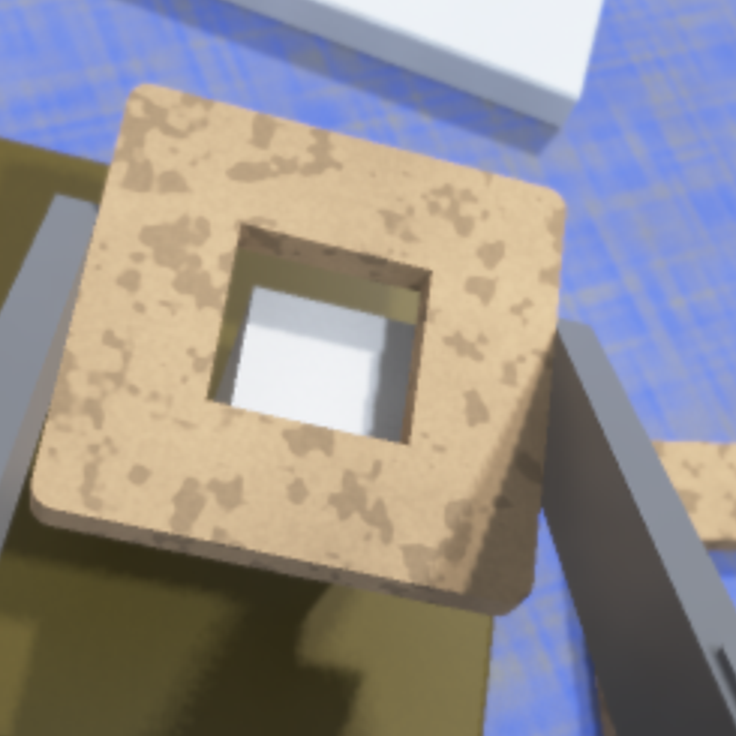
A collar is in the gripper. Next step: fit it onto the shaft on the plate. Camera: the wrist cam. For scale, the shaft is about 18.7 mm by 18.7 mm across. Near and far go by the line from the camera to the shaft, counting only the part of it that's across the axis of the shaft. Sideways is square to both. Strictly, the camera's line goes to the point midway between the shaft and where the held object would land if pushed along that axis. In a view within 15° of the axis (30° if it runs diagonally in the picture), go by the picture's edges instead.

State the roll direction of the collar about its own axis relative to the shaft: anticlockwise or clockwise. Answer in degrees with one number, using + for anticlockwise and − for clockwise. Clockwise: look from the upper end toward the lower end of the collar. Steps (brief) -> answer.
Across its lower end, its midline runs from (79, 299) to (535, 405)
Matched to the shaft, that would run from (79, 299) to (535, 405)
So it's rolled about 0°
Answer: 0

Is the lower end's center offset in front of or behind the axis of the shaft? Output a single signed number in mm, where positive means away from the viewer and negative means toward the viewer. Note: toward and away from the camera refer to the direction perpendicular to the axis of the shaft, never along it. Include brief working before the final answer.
Lower end at (314, 353), shaft at (327, 383)
Gap along the axis ≈ 3.1 mm
Pushed straight on, it lands at (307, 366)
Its miss has a component of 6.9 px away from the viewer
Scale that way ≈ 8.45 px/mm
Offset = 6.9 / 8.45 = 0.8 mm
Answer: +0.8

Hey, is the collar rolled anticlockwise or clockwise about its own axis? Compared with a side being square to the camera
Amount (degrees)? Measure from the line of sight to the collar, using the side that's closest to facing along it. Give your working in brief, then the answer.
Across its lower end, its midline runs from (79, 299) to (535, 405)
Square to the camera, that would run from (98, 252) to (524, 452)
So it's rolled about 14° anticlockwise
Answer: 14 degrees anticlockwise
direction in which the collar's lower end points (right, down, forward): [-0.26, 0.40, 0.88]
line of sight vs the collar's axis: 29 degrees
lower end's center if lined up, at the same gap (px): (333, 371)
